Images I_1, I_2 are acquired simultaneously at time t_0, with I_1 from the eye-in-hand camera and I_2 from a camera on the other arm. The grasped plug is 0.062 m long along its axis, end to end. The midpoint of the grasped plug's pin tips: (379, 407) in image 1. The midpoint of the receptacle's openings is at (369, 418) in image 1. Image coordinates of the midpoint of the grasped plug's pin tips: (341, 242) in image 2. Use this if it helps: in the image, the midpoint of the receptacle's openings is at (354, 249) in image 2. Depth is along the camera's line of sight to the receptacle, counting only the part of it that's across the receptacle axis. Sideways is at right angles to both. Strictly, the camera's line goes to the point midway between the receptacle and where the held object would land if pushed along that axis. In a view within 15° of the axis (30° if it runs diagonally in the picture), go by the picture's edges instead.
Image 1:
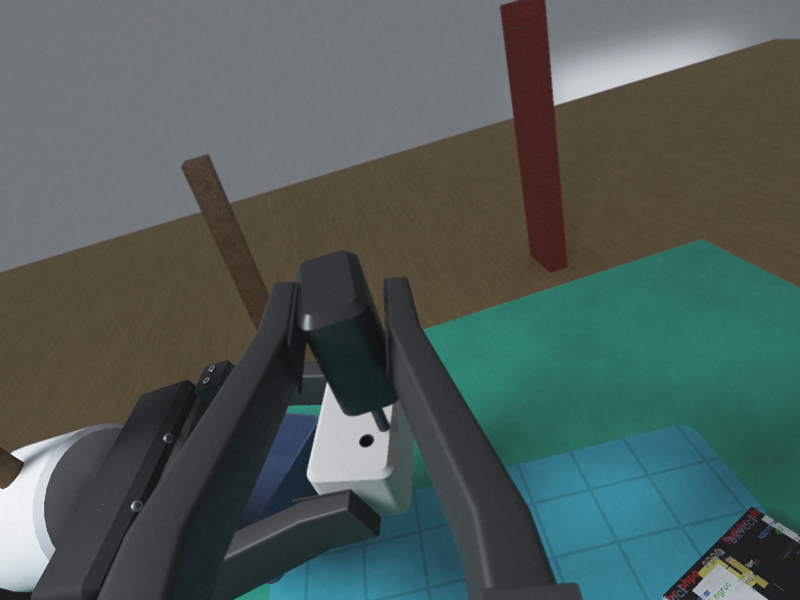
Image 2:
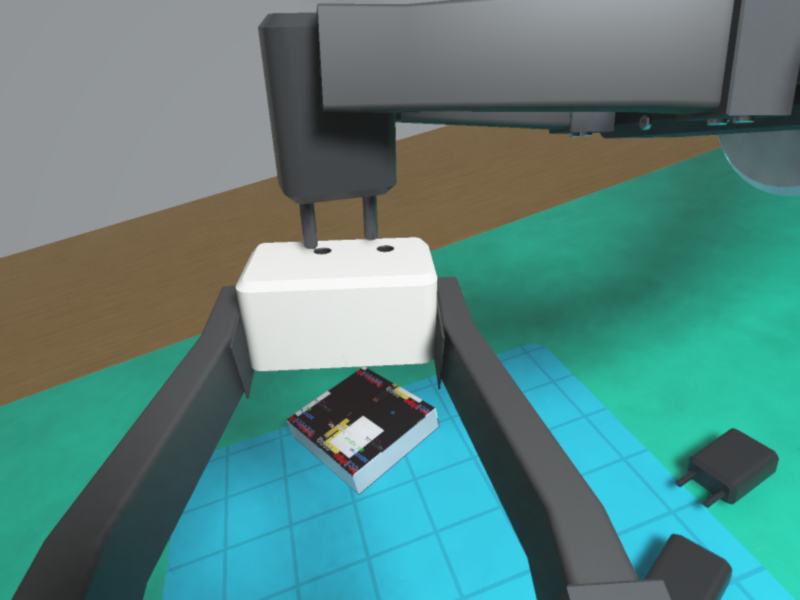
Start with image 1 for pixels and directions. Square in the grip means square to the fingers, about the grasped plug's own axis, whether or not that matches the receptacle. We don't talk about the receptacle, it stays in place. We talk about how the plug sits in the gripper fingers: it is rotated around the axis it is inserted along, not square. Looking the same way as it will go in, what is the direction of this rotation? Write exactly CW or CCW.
CCW
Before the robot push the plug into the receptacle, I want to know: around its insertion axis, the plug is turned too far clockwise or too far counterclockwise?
Too far counterclockwise
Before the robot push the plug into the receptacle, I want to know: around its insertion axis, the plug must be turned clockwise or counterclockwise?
Clockwise
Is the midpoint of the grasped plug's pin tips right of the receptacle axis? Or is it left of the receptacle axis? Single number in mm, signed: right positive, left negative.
5
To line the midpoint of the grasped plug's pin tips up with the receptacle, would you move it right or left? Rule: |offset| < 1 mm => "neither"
left
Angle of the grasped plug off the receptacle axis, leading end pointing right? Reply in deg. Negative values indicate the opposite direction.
0.0
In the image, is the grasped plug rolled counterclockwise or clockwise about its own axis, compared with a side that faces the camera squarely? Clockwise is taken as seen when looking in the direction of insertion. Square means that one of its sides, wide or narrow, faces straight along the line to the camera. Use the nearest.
clockwise
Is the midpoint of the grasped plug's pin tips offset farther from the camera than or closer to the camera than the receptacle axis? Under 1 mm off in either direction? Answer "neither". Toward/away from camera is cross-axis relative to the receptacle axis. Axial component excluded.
farther
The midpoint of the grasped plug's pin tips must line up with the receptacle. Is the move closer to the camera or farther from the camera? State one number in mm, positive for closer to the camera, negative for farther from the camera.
2
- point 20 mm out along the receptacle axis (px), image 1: (354, 383)
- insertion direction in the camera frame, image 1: [0.23, 0.73, 0.64]
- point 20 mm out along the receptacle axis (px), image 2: (349, 184)
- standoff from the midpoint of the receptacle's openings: 1 mm
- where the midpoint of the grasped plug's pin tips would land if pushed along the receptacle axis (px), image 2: (341, 245)
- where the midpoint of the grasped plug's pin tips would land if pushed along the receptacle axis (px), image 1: (380, 408)
